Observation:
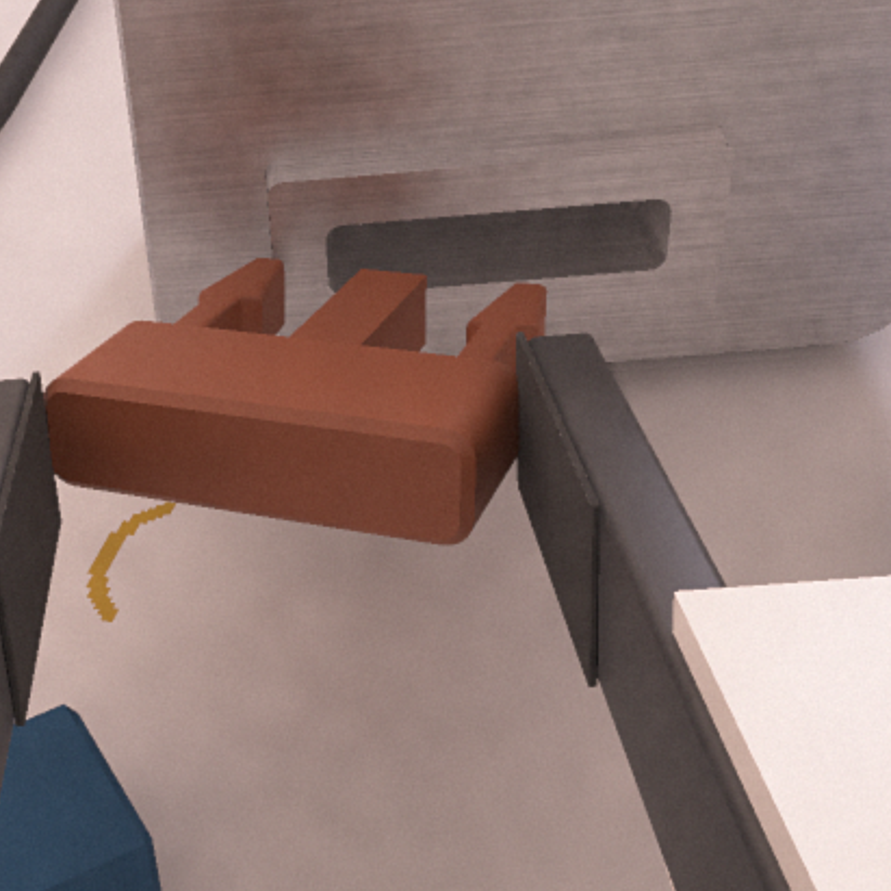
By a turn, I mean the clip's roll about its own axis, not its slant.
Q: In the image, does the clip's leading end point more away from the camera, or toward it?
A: away

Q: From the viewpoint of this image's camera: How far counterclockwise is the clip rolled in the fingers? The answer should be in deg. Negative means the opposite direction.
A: -3
